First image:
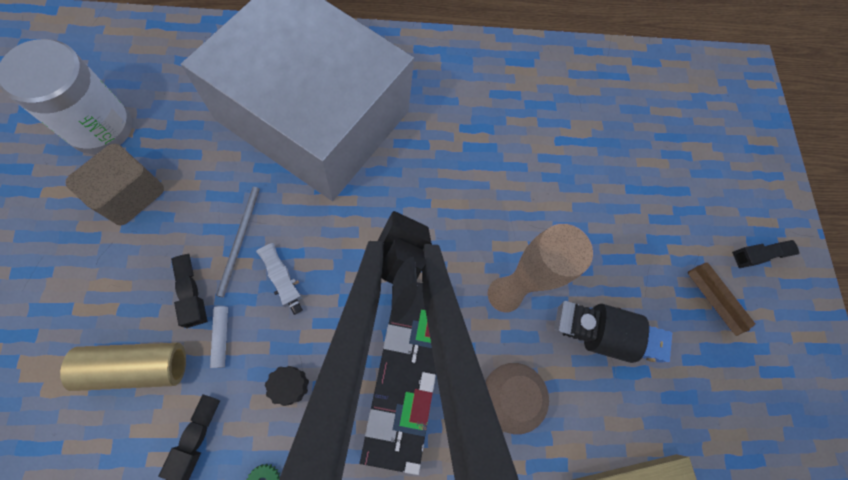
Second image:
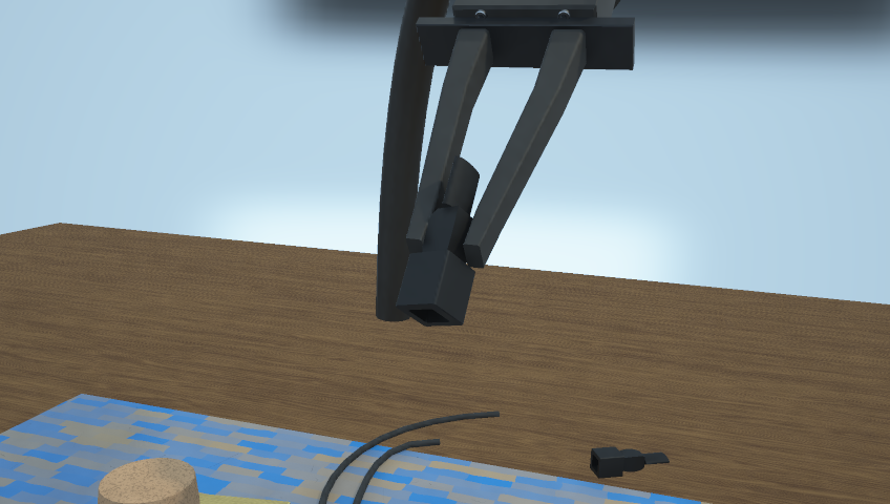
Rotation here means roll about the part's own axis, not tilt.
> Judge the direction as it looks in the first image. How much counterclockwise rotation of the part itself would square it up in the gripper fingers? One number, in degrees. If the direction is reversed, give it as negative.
22
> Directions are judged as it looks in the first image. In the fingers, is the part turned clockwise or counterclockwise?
clockwise
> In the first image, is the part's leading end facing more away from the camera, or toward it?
away
